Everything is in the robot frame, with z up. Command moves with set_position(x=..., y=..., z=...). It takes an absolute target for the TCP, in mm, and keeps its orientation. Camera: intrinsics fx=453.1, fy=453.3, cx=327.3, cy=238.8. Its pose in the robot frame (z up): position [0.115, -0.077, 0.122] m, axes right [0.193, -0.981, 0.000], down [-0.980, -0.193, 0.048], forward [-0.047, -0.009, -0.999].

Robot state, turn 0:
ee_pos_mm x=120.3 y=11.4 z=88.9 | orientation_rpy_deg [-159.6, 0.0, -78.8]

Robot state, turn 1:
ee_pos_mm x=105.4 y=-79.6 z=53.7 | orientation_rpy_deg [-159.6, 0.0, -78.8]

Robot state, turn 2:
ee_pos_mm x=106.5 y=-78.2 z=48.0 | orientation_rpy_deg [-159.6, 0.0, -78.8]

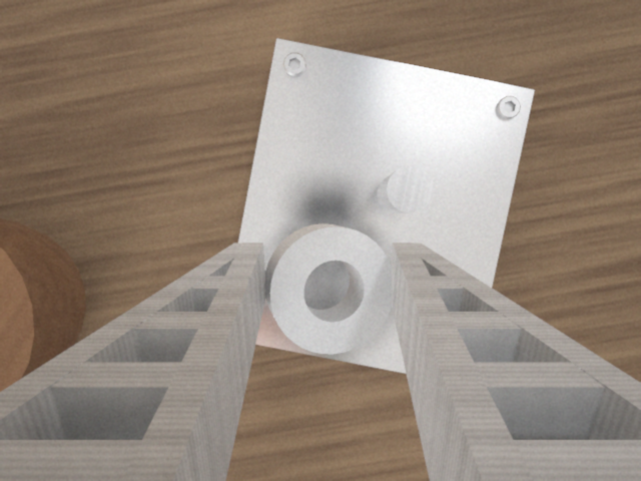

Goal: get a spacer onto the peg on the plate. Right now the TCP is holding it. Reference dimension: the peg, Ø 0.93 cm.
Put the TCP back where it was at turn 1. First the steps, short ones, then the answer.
Now at x=106.5 y=-78.2 z=48.0
Move by x=-1.1 y=-1.4 z=5.7
x: 106.5 - 1.1 = 105.4
y: -78.2 - 1.4 = -79.6
z: 48.0 + 5.7 = 53.7
So: set_position(x=105.4, y=-79.6, z=53.7)
